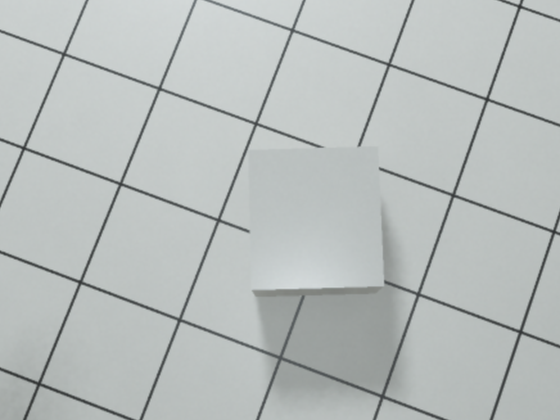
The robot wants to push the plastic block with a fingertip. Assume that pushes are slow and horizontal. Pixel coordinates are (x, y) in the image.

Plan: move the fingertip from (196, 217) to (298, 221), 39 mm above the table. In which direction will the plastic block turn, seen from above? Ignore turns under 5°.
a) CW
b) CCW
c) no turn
c
